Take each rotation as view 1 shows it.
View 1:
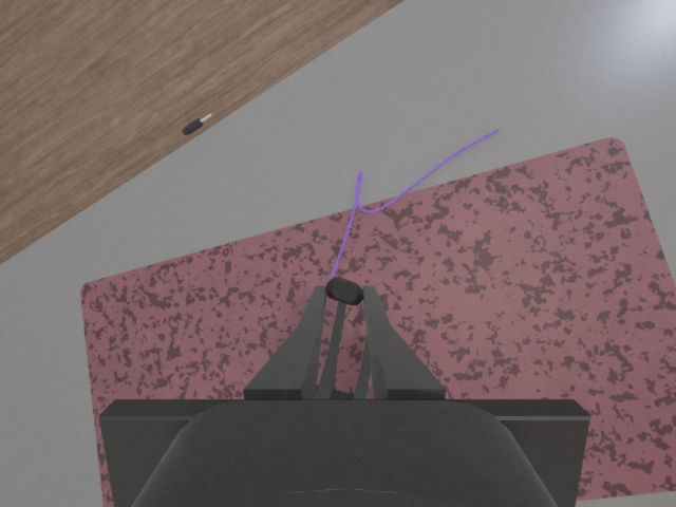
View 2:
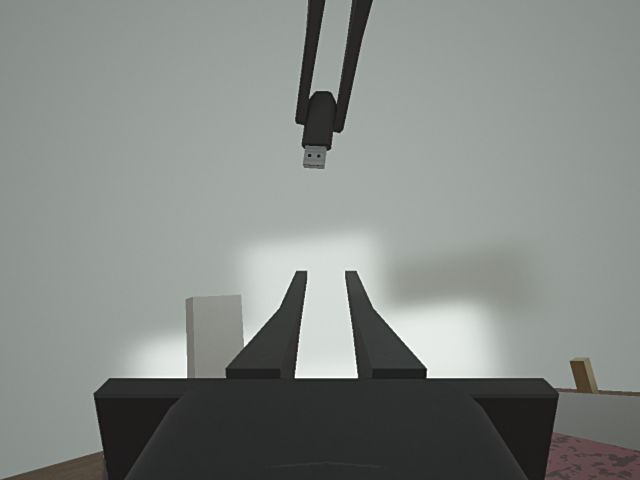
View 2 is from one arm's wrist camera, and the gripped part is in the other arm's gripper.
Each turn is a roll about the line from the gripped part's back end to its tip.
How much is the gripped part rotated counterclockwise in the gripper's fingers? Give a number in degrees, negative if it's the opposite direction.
-19
